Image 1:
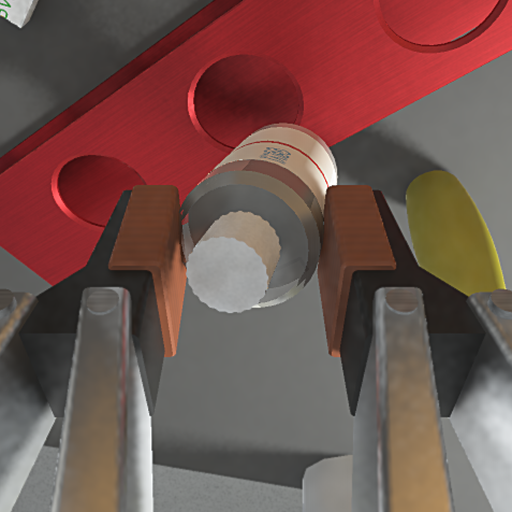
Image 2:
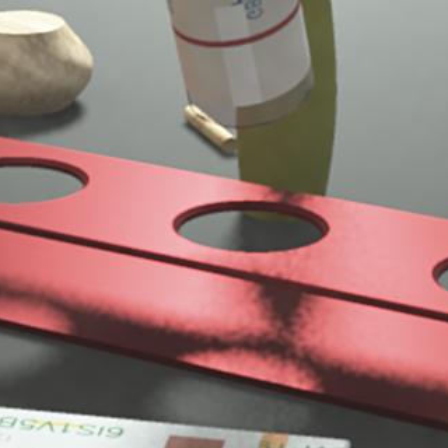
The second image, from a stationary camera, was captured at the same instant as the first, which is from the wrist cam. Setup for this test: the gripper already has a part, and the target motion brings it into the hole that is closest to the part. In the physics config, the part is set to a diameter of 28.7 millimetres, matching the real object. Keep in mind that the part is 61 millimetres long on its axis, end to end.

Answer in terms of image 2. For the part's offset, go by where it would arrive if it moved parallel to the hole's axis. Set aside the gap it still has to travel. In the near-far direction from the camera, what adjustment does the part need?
Move it nearer the camera.
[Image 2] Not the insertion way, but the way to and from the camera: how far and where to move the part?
14.1 mm closer to the camera
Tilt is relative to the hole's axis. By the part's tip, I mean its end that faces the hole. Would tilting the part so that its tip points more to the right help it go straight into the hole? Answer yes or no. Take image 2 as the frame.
no
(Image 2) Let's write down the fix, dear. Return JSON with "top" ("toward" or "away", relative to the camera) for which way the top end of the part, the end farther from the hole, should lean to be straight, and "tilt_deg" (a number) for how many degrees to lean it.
{"top": "away", "tilt_deg": 17.4}
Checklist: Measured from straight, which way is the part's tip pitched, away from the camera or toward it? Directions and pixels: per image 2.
The tip is pitched 17.4° away from the camera.
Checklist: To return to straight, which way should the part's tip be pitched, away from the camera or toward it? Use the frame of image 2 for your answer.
The tip should be pitched 17.4° toward the camera.
